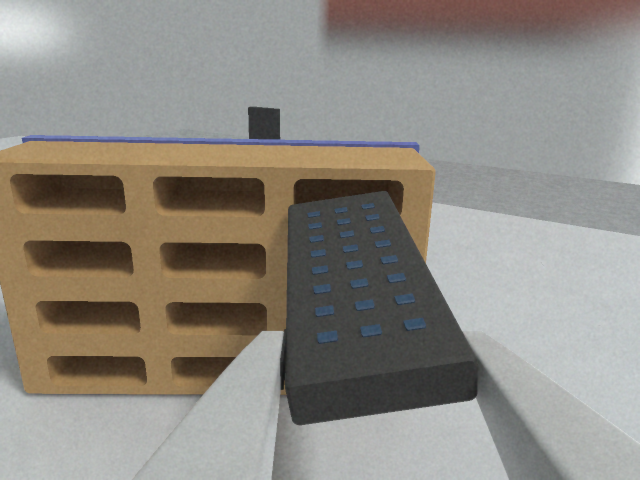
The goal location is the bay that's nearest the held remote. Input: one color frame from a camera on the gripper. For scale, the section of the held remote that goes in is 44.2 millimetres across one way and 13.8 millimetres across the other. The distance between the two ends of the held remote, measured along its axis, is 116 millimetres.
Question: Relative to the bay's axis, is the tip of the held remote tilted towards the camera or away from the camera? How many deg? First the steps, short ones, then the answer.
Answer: If it were straight, the held remote would be seen about 18° from end-on
It's seen about 22° from end-on
Its rear end leans 22 - 18 = 4° away from the camera, so its tip points towards the camera
Answer: 4° towards
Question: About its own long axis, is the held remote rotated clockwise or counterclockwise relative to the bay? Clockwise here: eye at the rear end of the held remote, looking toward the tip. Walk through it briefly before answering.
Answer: Across its tip, its midline runs from [292, 218] to [386, 204]
Matched to the bay, that would run from [291, 211] to [386, 211]
So it's rolled about 9° counterclockwise
Answer: counterclockwise
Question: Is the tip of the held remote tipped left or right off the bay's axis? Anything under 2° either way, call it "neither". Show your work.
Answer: Tip at [339, 211]
50 mm back along its center line: [351, 263]
If it were straight, that would be at [347, 255]
The difference has a component of 2.6 px right
At about 2.87 px/mm, that's 2.6 / 2.87 = 0.9 mm
Its rear end leans asin(0.9 / 50) = 1° that way, so its tip points left
Answer: neither
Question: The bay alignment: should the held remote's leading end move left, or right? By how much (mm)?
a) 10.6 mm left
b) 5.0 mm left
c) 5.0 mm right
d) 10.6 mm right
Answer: c
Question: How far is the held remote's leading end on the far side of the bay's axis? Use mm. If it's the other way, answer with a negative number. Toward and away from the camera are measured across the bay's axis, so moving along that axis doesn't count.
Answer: 4.4
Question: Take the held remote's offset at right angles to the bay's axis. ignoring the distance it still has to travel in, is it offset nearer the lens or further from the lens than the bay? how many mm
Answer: further from the lens, 4.4 mm
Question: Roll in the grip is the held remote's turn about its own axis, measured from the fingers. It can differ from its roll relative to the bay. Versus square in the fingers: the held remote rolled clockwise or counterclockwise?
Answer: counterclockwise
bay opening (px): [348, 199]
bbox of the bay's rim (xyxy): [293, 178, 403, 219]
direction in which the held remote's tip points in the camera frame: [-0.05, -0.41, 0.91]
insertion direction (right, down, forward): [-0.02, -0.36, 0.93]
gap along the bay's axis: 1.0 mm
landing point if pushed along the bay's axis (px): [339, 210]
